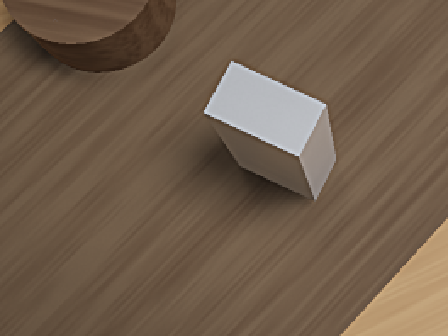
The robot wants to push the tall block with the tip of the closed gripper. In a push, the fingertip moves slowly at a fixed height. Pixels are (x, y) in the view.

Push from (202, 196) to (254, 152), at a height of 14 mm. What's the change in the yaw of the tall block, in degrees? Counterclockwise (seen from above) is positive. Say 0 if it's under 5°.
-26
